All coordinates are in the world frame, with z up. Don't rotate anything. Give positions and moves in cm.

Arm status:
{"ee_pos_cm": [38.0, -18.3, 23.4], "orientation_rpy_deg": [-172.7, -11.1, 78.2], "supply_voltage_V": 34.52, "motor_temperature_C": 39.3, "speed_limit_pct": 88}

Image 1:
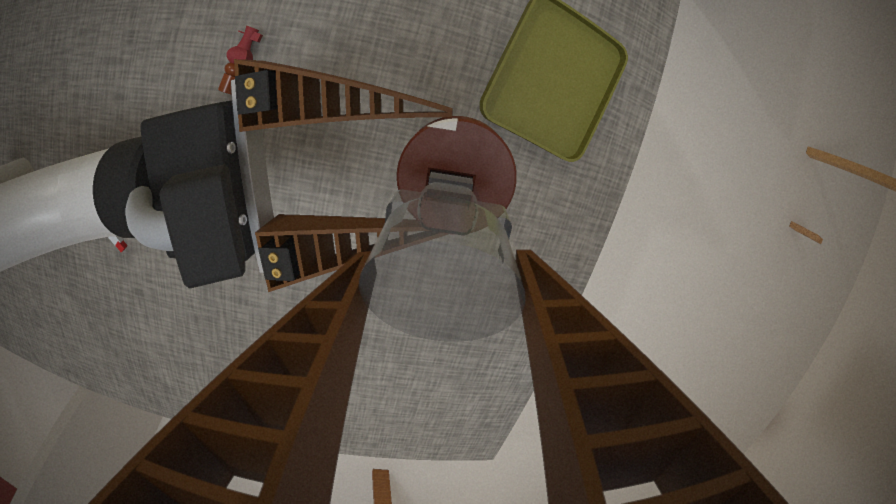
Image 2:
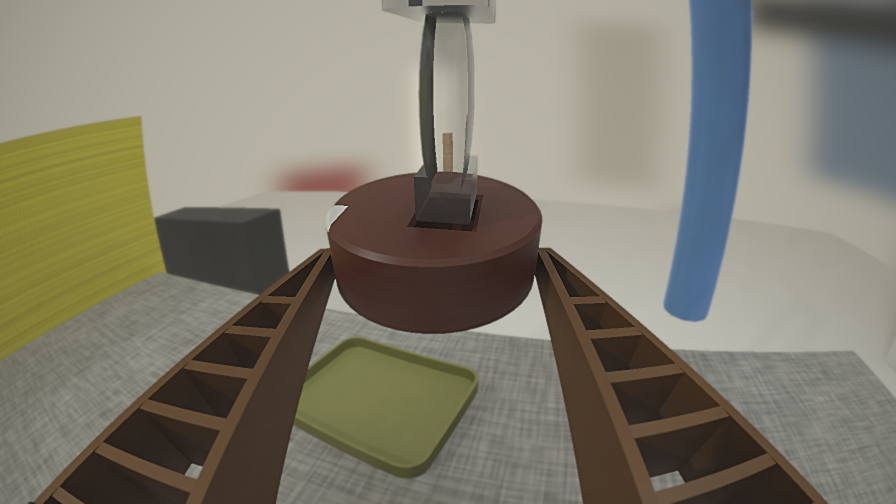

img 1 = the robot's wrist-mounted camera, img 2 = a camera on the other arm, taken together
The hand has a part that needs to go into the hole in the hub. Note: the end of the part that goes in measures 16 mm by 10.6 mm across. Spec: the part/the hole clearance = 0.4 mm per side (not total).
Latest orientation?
[-172.7, -11.1, 78.2]
